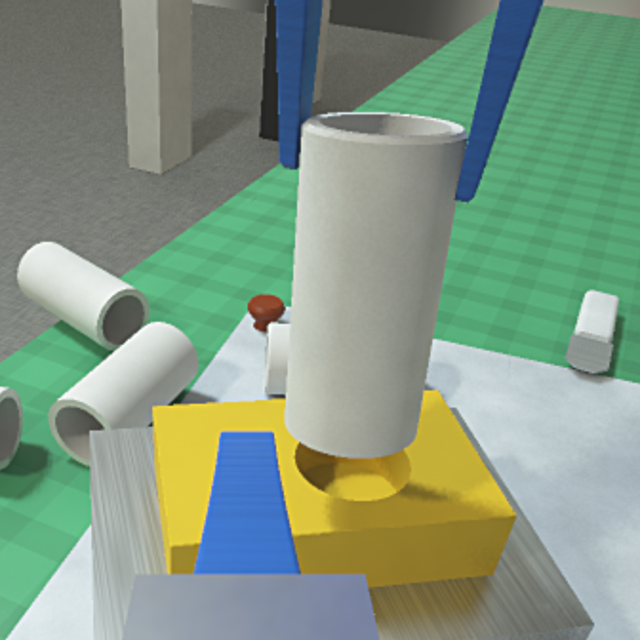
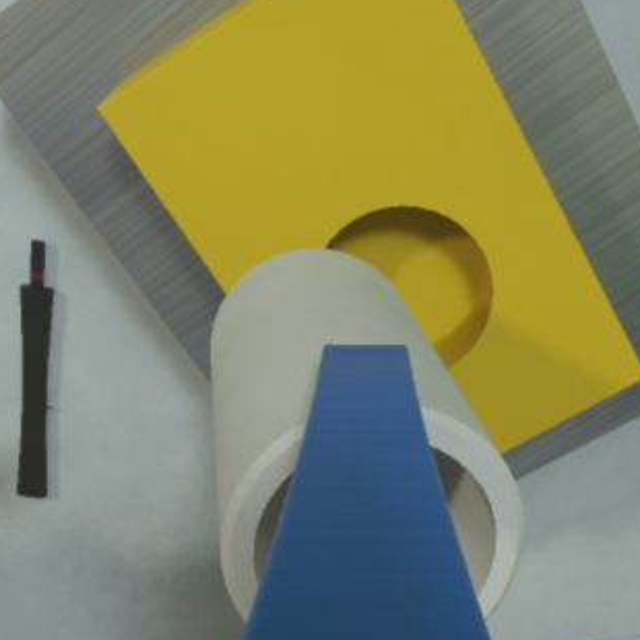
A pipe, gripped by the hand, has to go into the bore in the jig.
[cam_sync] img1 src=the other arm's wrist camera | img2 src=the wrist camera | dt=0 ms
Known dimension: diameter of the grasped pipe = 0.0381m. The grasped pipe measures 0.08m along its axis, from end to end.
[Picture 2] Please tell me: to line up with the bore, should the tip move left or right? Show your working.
Tip at x=313, y=350, bore at x=401, y=297
Gap along the axis ≈ 28.6 mm
Pushed straight in, it lands at x=314, y=297
Its miss has a component of 86.6 px left
Scale that way ≈ 4.77 px/mm
Offset = 86.6 / 4.77 = 18.2 mm
=> Right
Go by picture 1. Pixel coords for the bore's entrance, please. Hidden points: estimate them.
x=352, y=460
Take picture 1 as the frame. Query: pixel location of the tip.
x=350, y=422
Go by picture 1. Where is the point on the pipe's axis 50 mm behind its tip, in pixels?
x=370, y=251
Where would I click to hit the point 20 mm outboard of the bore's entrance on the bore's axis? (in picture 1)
x=361, y=412
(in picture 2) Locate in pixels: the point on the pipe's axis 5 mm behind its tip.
x=315, y=358
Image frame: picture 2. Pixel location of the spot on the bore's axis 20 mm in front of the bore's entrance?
x=407, y=332
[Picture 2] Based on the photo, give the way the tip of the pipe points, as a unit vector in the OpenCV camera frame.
[-0.14, -0.43, 0.89]
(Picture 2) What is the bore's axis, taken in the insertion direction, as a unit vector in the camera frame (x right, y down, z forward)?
[-0.03, -0.50, 0.87]
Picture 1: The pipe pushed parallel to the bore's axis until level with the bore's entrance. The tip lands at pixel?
x=337, y=494
